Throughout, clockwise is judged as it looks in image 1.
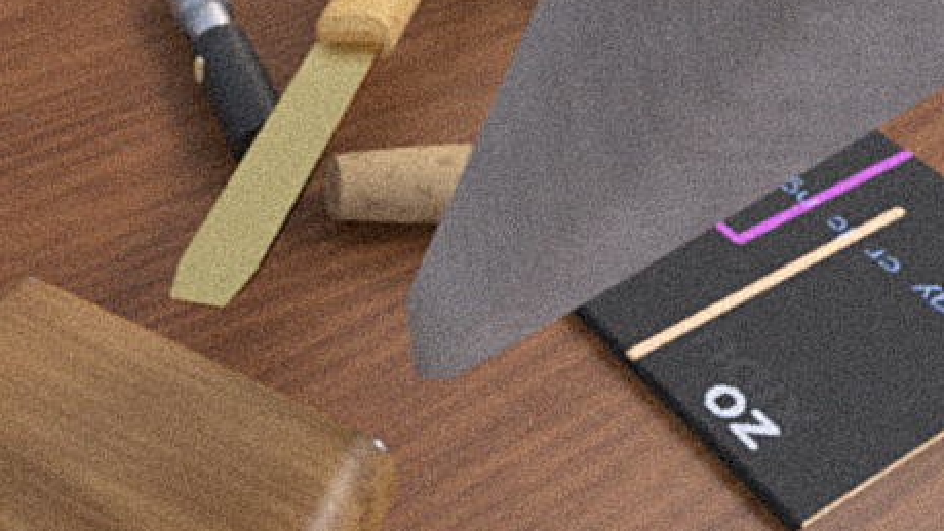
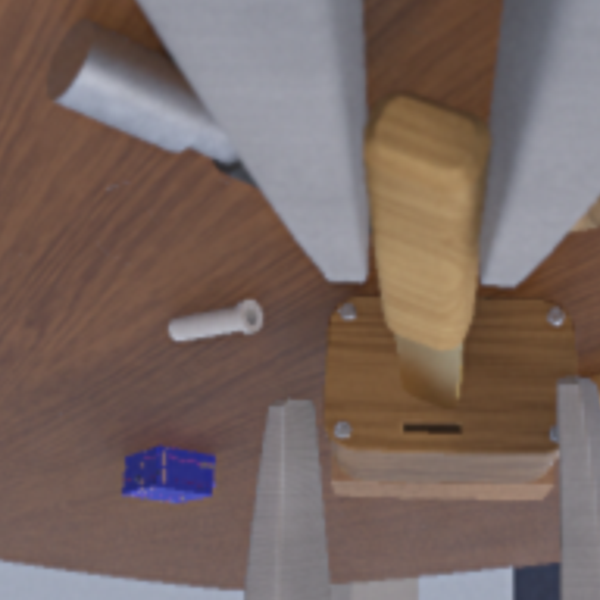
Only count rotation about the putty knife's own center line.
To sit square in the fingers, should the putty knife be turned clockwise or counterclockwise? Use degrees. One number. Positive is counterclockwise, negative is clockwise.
-21.2
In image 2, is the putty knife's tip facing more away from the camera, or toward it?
Away
